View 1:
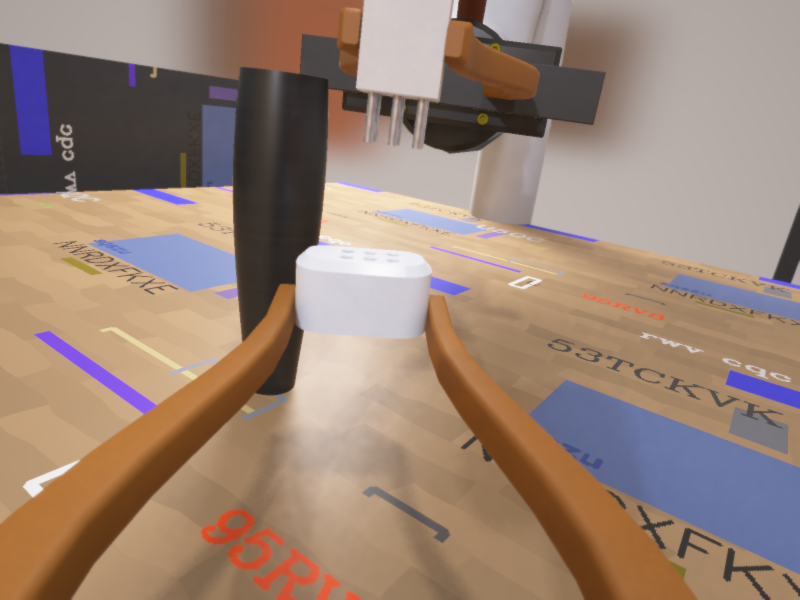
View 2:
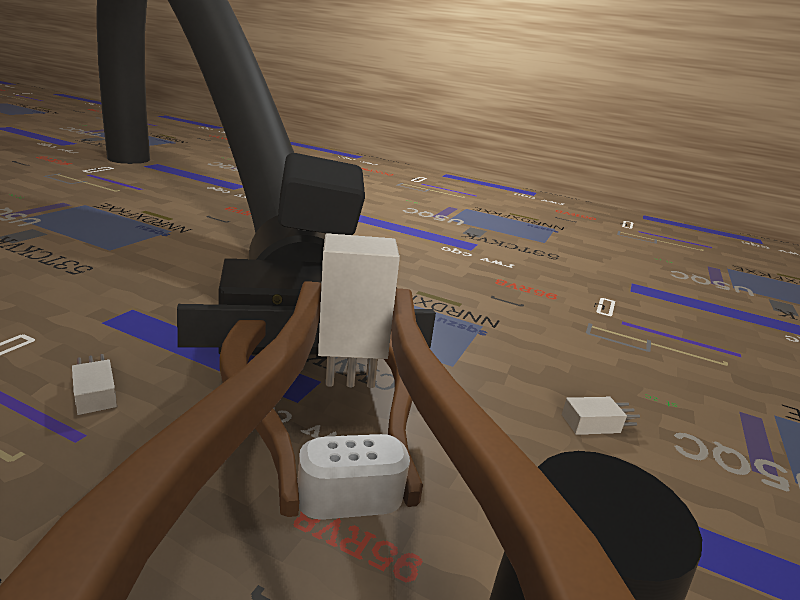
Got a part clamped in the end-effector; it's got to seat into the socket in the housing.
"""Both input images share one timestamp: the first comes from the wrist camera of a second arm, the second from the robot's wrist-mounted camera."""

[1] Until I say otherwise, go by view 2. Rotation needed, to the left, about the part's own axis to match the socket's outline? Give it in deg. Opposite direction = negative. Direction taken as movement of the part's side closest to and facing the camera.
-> -9

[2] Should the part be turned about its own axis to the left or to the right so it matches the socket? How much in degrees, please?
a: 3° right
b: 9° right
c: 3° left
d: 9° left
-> b

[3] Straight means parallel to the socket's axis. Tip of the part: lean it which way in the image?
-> Left

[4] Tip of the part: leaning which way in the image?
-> Right

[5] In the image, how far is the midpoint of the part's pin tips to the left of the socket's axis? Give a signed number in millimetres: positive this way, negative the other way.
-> 2.8

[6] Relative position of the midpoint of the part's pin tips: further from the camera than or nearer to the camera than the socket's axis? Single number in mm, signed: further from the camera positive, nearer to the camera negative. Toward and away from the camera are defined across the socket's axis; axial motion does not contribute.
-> -2.2

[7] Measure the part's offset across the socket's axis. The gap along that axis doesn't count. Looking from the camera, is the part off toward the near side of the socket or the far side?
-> Near side

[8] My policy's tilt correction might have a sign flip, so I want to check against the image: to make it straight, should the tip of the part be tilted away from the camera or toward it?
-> The tip should be tilted toward the camera.

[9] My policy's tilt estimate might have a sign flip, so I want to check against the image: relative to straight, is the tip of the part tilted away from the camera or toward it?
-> The tip is tilted away from the camera.
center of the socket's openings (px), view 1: [370, 255]
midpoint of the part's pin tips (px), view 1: [393, 145]
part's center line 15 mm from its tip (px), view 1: [402, 68]
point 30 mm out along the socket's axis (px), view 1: [380, 114]
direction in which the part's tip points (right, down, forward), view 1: [-0.13, 0.94, 0.32]
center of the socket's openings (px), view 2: [352, 450]
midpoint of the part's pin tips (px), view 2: [350, 379]
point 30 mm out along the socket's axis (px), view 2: [364, 355]
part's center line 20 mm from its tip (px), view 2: [356, 308]
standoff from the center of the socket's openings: 24.2 mm
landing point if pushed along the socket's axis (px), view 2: [341, 454]
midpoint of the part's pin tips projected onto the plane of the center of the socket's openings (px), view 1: [384, 255]
